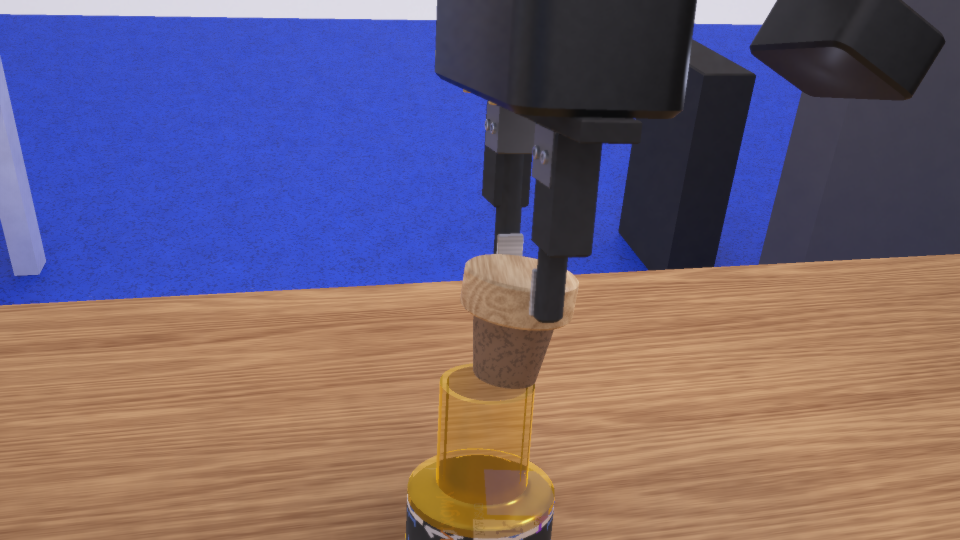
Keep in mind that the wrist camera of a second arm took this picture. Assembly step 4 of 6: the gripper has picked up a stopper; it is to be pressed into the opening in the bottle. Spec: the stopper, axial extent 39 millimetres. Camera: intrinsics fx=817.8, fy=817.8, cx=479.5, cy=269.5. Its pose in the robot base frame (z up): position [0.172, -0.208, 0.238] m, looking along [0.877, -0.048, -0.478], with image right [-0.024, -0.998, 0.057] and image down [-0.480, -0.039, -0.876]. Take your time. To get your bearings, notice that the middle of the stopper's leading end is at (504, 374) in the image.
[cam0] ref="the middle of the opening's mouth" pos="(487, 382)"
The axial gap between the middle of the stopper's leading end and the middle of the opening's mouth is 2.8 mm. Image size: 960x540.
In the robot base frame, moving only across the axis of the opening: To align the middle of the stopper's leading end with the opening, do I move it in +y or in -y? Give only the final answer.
+y
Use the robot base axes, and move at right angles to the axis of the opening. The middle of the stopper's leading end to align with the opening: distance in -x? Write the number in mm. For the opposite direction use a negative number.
+1
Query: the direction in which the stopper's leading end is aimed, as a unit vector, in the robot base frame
[-0.20, 0.10, -0.97]
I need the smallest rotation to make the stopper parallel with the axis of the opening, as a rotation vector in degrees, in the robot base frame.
[-5, -1, 1]
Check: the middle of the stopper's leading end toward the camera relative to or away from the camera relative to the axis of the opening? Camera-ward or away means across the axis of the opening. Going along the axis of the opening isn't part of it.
Away
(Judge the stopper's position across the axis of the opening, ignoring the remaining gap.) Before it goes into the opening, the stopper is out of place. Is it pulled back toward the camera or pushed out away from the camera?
Pushed out
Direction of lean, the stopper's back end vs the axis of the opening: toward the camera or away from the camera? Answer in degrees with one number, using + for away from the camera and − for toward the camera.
+1
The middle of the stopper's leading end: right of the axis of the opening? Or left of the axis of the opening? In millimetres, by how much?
Right, 6 mm
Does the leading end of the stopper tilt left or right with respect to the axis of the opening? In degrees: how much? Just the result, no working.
Left, 6°
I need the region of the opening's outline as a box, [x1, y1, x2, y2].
[447, 365, 527, 401]
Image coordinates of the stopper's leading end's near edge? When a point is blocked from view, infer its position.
(504, 388)
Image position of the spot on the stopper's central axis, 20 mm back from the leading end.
(513, 323)
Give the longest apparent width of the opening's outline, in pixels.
81 px
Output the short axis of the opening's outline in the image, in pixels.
35 px
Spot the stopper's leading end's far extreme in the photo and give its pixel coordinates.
(505, 362)
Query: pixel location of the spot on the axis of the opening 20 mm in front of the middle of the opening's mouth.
(490, 330)
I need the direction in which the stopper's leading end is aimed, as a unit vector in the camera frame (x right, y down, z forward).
[-0.15, 0.95, 0.29]
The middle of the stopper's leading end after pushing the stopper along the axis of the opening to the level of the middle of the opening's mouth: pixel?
(504, 381)
